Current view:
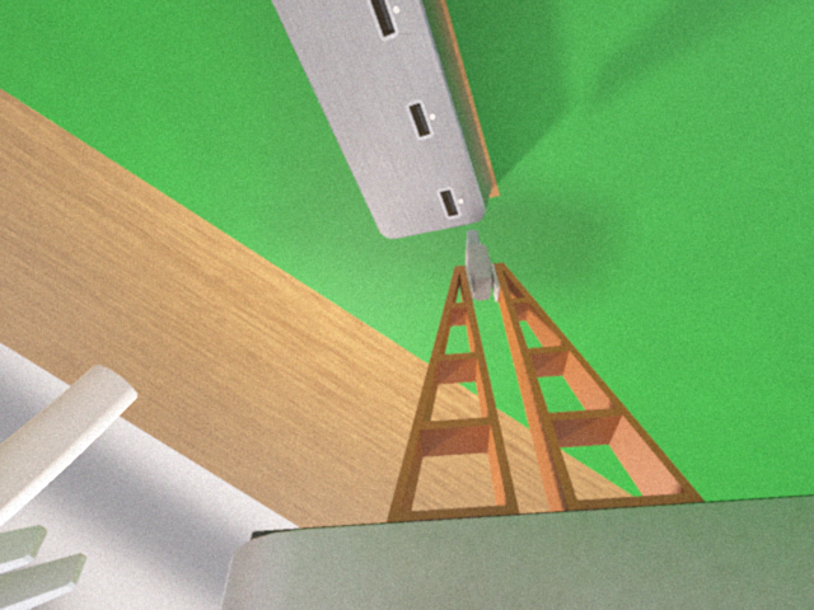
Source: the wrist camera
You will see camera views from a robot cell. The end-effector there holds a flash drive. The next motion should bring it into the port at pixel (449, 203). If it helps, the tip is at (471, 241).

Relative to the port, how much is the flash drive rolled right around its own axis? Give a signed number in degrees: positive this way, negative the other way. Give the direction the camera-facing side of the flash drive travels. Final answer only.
18
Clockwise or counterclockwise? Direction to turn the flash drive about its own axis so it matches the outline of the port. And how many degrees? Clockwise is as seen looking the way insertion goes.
18 degrees counterclockwise
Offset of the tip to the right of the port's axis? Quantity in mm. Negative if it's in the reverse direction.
14.0
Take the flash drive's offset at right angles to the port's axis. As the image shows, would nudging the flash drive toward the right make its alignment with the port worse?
Yes
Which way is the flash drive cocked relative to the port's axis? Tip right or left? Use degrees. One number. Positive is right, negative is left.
-17
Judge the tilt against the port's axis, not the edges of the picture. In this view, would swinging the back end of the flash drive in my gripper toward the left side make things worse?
No
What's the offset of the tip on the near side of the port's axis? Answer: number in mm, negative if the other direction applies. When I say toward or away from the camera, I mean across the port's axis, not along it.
-9.4
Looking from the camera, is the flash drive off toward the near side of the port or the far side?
Far side
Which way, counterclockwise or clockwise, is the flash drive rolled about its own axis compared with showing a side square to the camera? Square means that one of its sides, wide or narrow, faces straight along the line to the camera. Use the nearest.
clockwise
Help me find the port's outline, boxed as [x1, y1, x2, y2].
[439, 189, 458, 216]
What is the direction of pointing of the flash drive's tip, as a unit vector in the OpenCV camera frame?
[-0.04, -0.69, 0.73]
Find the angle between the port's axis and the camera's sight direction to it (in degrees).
31
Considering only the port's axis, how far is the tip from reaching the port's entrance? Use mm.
8.3 mm
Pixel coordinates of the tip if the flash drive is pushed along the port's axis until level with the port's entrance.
(474, 231)
